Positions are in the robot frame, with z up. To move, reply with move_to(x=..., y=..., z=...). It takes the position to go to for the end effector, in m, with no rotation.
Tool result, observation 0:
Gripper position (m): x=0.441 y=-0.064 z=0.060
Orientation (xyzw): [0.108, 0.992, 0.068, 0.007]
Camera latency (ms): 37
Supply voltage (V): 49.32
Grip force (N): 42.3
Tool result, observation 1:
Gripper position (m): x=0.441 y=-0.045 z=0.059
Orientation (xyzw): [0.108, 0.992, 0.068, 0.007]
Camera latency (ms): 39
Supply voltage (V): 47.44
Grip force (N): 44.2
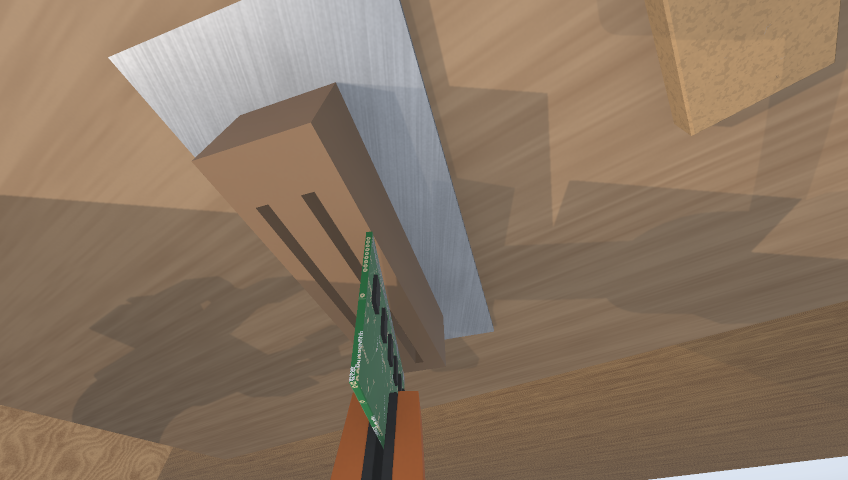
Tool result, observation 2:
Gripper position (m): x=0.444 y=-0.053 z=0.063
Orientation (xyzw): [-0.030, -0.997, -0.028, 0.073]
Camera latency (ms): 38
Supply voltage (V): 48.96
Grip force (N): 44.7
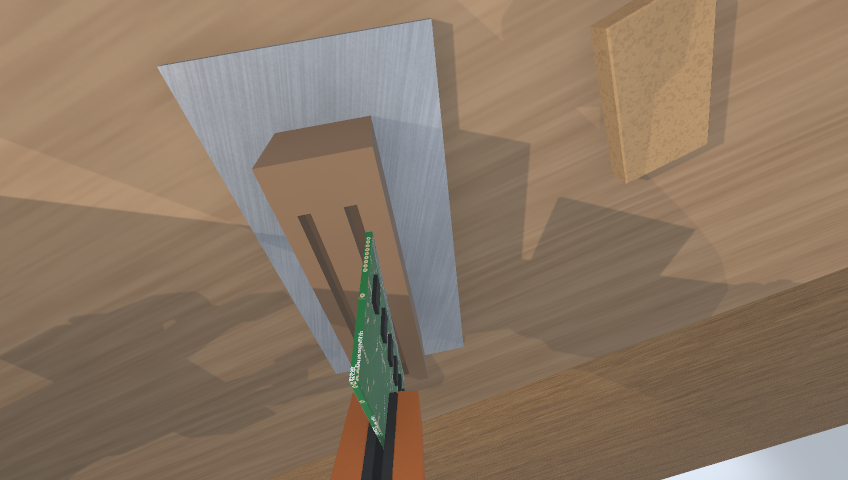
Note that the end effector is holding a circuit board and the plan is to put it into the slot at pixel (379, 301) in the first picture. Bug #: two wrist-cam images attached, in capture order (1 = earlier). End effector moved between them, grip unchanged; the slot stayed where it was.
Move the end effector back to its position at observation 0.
move_to(x=0.441, y=-0.064, z=0.060)
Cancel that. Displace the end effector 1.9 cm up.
move_to(x=0.444, y=-0.053, z=0.082)
